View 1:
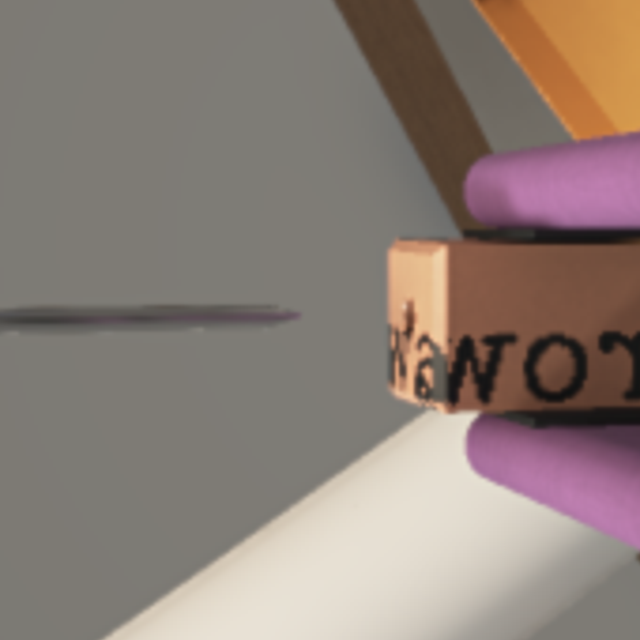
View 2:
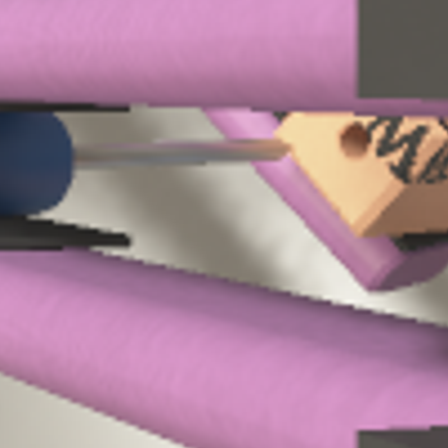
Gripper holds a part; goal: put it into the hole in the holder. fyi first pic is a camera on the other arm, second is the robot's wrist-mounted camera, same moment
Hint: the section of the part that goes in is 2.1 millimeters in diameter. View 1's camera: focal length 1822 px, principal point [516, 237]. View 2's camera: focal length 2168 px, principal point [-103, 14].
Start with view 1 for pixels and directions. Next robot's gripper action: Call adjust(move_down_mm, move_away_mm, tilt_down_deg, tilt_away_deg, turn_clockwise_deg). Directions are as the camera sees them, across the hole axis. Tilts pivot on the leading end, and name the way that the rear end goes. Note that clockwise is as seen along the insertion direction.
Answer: adjust(0.2, -0.2, 0, 0, 0)
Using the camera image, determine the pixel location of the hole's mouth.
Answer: [408, 316]
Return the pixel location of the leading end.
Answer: [300, 315]
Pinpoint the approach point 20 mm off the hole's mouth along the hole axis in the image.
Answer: [179, 321]
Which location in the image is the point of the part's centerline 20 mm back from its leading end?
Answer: [61, 320]
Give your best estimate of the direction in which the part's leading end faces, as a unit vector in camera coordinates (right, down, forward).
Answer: [0.93, 0.00, 0.37]
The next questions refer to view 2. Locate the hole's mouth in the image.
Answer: [352, 142]
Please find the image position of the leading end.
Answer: [295, 148]
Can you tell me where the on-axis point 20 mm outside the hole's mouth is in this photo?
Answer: [227, 147]
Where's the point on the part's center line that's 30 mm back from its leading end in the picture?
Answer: [86, 157]
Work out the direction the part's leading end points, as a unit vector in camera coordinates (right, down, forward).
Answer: [0.70, 0.02, 0.71]
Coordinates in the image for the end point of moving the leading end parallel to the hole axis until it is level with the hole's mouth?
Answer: [352, 146]
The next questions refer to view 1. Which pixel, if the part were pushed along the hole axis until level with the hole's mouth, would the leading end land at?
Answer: [407, 313]
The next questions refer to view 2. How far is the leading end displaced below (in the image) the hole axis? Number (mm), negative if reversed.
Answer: 0.3
